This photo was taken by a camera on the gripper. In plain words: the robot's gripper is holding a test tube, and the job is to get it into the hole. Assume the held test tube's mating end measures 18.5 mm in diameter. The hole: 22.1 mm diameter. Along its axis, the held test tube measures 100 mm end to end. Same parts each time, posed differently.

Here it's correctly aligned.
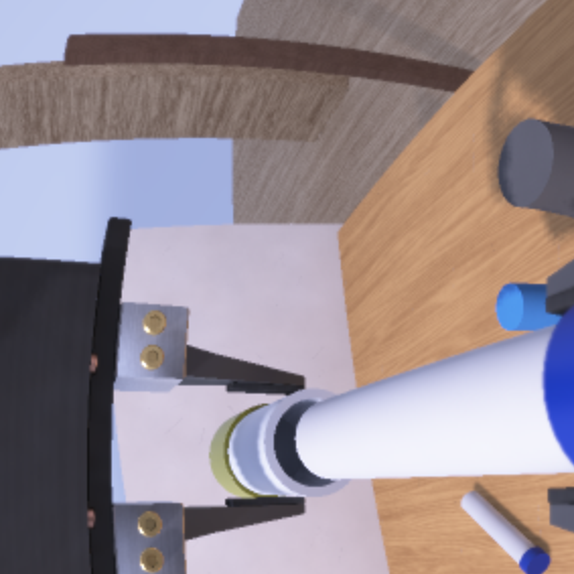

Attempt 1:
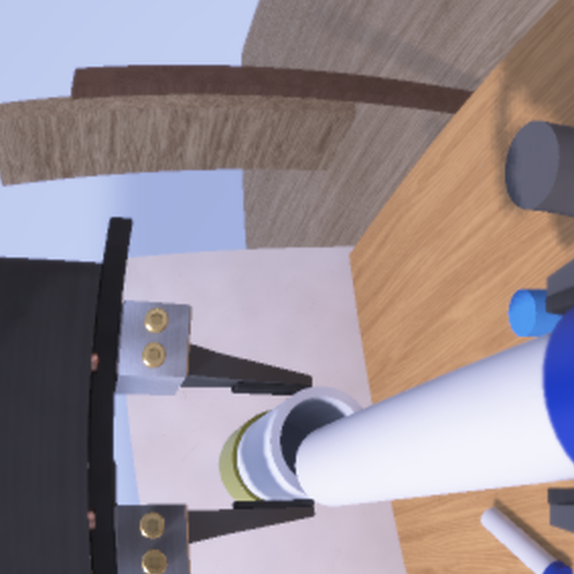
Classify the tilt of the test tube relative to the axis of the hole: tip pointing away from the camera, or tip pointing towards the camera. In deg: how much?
Towards, 2 deg

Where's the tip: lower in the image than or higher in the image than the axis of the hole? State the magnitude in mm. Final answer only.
Lower, 6 mm

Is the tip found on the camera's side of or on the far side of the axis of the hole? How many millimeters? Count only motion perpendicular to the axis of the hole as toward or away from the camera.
Camera's side, 2 mm
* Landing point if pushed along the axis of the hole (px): (323, 468)
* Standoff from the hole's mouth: 6 mm

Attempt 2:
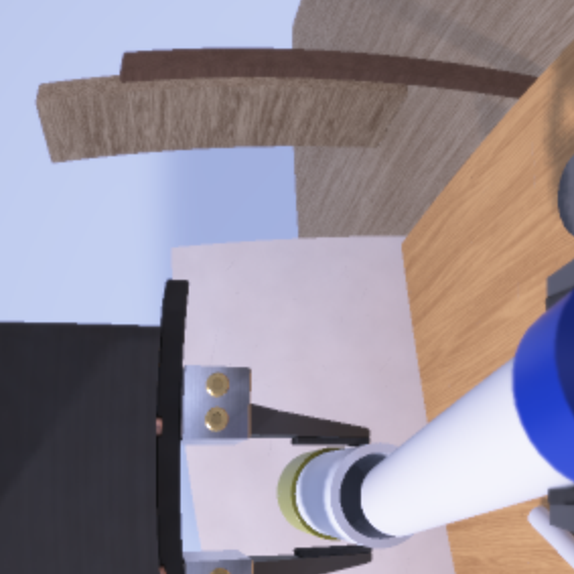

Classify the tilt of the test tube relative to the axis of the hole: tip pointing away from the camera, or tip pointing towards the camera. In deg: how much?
Away, 6 deg

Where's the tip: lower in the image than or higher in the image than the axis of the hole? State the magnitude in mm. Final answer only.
0 mm

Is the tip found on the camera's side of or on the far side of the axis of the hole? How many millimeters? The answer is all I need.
Far side, 1 mm
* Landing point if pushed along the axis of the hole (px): (383, 497)
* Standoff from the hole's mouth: 10 mm
